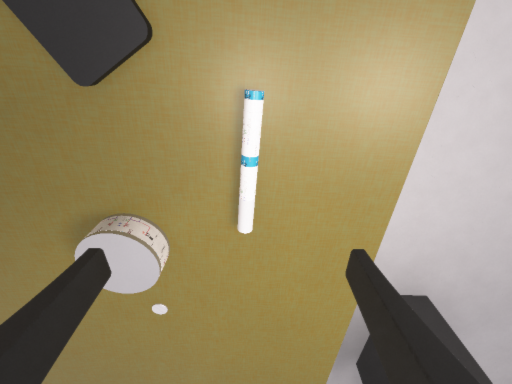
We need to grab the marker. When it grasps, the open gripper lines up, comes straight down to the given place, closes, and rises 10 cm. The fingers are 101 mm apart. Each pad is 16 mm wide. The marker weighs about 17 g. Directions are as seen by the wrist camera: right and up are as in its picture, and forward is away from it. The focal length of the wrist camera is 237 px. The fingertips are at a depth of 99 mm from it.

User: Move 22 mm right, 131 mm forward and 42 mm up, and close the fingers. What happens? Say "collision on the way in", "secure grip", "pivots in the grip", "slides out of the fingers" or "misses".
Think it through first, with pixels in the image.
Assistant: Open fingertips: [214, 178] and [317, 179]
Their height above the table: 8 mm
Way in: clear.
The fingers overlap it by 8 mm from their tips.
Width at the pads: 16 mm
Once gripped, the pads press on it head-on.
Weight: about 17 g
Center of mass: [249, 169], 10 mm horizontally from the middle of where it's gripped
The pads can hold that.
Answer: secure grip

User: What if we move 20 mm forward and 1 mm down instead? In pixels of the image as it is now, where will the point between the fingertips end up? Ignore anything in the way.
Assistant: [233, 251]

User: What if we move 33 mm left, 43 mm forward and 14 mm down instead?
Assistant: [181, 264]

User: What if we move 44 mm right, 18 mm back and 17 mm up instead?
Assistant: [349, 227]

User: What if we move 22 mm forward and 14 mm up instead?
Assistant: [233, 220]
